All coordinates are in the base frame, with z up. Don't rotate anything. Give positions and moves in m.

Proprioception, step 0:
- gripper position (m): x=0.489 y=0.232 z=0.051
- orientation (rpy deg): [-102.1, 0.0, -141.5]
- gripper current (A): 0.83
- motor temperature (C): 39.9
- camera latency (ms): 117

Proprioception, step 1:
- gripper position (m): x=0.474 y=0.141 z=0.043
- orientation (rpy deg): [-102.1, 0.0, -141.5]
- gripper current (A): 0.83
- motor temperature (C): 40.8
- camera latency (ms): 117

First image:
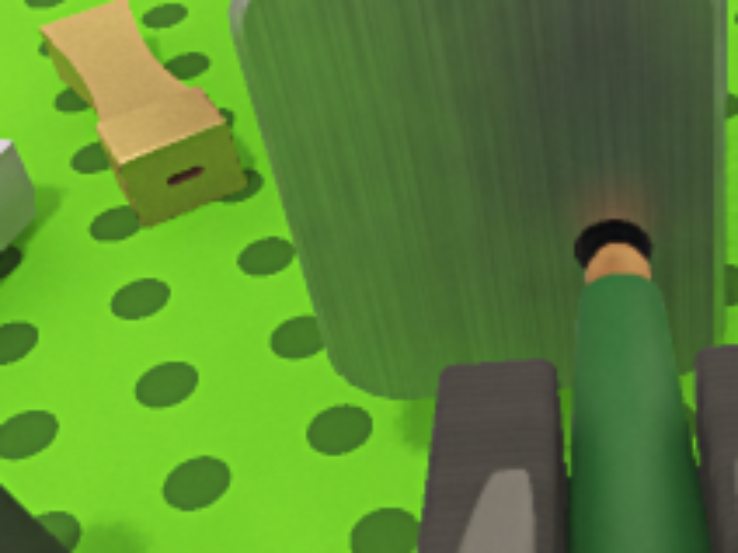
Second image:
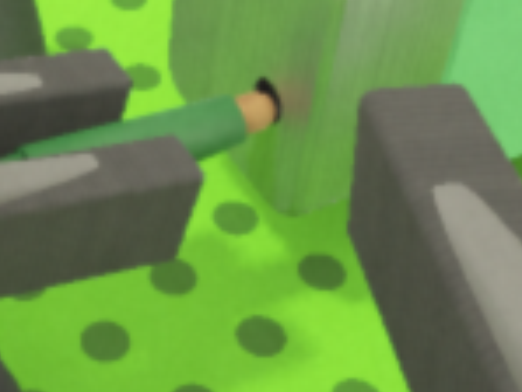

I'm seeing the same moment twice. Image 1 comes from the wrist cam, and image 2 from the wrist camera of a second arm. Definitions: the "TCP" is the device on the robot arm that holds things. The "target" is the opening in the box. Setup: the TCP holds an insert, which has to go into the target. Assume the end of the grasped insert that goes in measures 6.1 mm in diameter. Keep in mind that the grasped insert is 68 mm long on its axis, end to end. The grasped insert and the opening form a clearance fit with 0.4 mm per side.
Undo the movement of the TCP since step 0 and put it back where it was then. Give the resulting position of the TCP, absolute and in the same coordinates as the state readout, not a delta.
x=0.489 y=0.232 z=0.051
